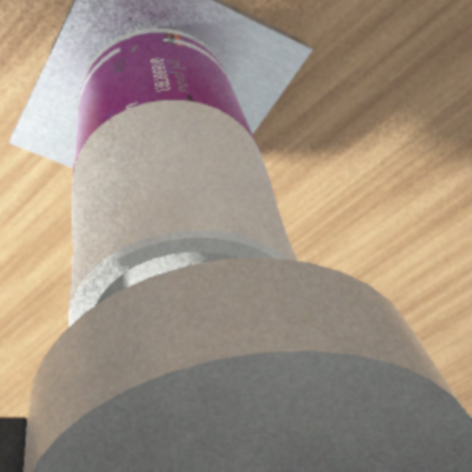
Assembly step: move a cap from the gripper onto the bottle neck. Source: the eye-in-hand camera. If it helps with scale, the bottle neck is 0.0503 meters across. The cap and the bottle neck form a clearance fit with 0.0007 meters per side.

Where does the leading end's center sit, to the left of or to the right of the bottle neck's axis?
right
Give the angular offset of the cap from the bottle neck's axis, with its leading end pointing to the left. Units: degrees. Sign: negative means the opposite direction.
3.2
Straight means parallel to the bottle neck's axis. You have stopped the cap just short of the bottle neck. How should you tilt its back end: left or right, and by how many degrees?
Left, 3.2°
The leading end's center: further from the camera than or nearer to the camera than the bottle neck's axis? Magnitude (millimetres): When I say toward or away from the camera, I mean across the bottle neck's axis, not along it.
18.5 mm nearer
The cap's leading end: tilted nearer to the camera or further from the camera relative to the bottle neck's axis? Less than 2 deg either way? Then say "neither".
neither
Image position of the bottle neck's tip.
(190, 327)
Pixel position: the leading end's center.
(223, 404)
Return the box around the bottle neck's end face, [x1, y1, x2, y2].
[73, 237, 308, 400]
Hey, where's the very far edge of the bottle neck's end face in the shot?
(203, 399)
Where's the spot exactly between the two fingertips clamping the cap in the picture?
(228, 422)
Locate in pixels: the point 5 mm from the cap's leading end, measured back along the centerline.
(231, 437)
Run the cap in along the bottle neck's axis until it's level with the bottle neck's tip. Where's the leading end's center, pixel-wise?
(195, 259)
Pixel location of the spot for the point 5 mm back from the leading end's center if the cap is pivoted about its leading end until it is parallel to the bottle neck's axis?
(229, 438)
